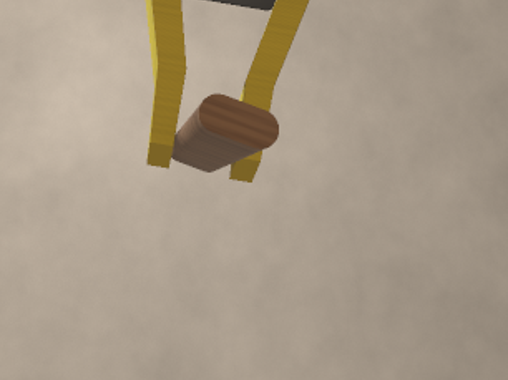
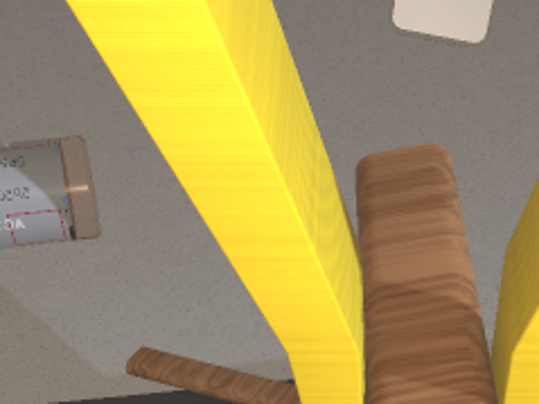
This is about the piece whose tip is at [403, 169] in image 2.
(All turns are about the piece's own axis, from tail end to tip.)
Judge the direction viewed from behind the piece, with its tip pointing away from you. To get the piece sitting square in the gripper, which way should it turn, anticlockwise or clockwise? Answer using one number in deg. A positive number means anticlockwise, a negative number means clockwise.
-10
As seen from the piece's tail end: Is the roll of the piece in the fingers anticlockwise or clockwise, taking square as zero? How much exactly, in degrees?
anticlockwise, 10°
